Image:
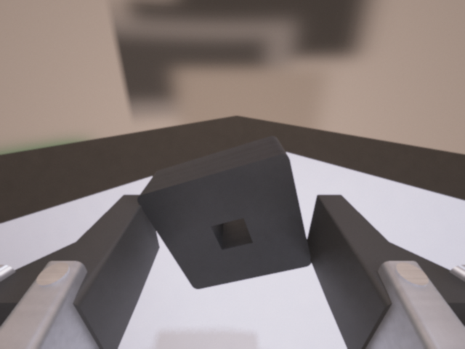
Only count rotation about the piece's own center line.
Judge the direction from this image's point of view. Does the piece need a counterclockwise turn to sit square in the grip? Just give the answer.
No
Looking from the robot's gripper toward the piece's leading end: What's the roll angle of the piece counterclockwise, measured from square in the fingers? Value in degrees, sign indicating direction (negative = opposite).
18
